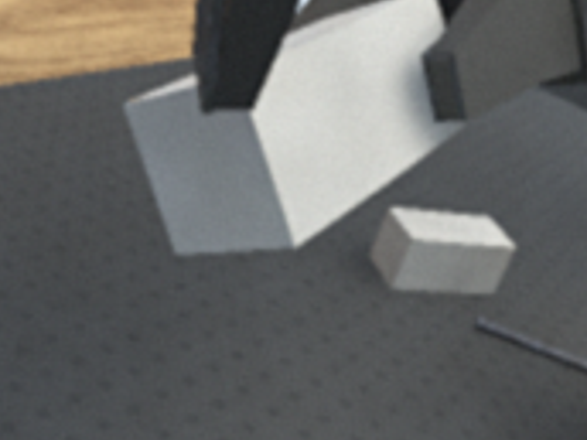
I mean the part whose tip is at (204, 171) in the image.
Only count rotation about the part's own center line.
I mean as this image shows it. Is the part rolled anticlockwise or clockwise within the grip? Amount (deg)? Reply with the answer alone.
anticlockwise, 10 degrees
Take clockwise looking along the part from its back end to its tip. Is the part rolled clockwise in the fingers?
yes
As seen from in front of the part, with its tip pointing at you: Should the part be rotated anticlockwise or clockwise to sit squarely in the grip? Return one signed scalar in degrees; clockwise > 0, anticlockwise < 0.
10
